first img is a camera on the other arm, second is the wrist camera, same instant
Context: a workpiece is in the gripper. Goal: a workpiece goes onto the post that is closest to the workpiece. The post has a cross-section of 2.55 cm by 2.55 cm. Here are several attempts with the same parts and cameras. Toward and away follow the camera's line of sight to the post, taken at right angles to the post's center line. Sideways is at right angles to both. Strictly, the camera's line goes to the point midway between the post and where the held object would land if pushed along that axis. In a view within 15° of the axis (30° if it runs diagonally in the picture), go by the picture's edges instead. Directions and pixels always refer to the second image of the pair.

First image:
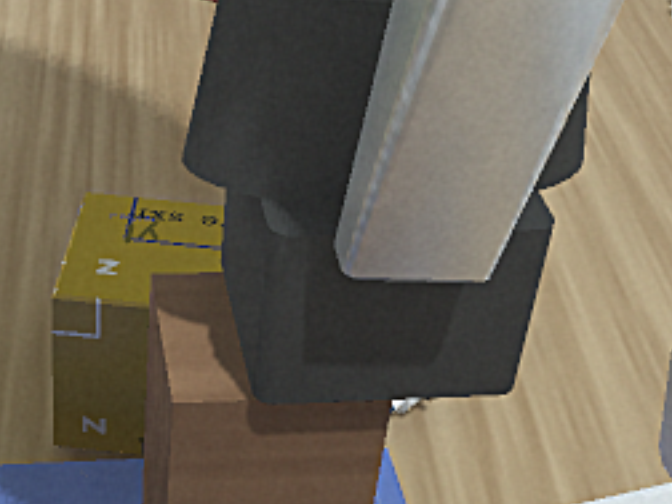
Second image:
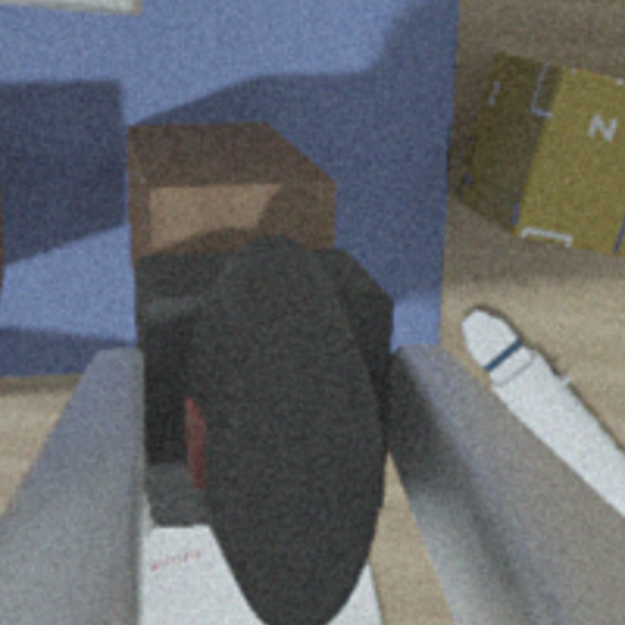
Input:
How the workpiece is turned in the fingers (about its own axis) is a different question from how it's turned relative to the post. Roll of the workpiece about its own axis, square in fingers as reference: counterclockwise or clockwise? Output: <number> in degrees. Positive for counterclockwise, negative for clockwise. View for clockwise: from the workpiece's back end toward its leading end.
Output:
0

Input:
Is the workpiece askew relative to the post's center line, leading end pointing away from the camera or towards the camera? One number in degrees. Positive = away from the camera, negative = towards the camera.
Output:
0

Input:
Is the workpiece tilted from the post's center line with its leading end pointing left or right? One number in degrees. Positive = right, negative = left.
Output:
0

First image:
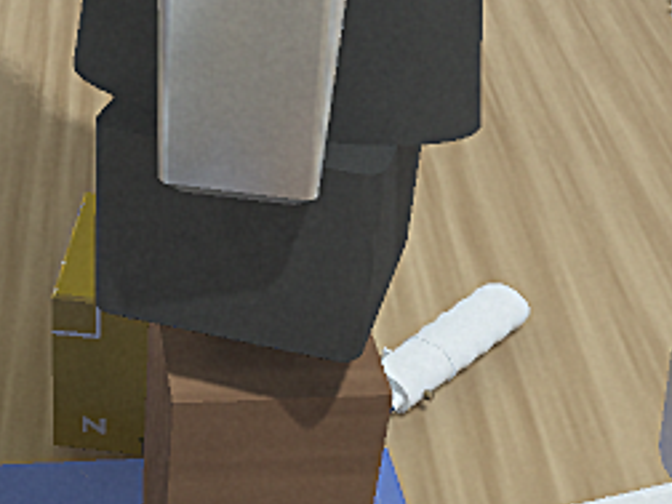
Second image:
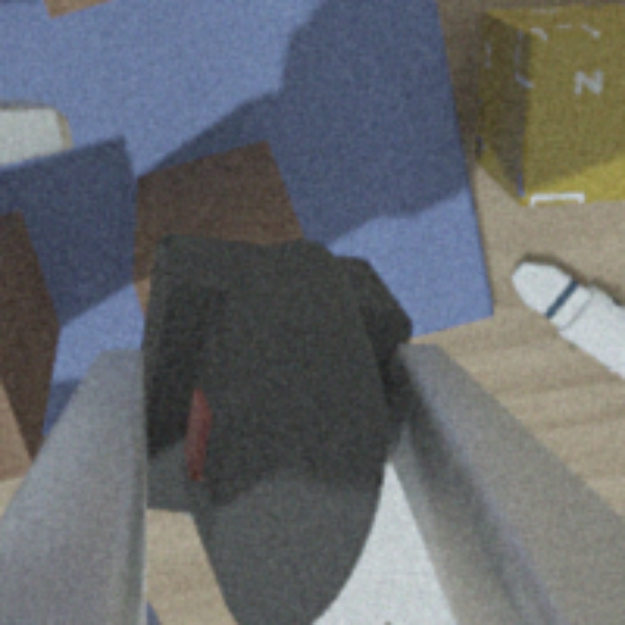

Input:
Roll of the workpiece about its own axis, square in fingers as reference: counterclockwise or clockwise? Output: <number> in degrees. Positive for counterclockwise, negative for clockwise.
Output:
-9

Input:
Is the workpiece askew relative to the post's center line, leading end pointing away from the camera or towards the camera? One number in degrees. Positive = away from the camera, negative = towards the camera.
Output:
0

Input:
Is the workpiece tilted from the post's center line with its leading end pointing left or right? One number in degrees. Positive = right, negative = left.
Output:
-3

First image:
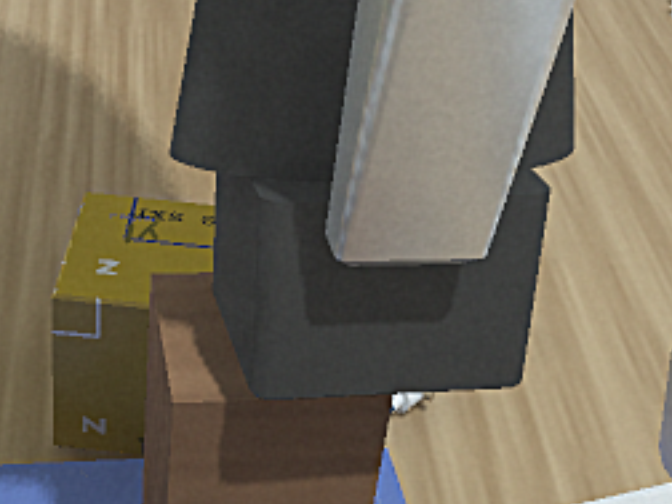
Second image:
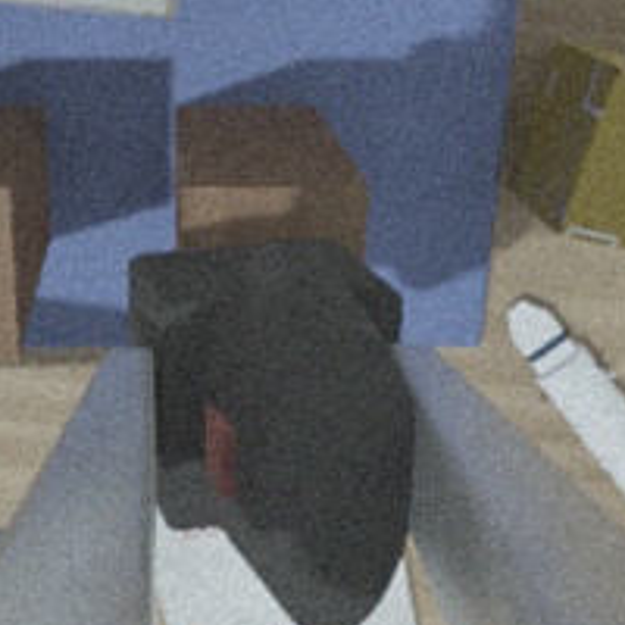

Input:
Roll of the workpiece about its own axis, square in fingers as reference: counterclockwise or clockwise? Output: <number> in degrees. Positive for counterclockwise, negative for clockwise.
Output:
0

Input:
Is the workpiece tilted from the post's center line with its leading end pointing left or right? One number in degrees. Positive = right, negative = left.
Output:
-11
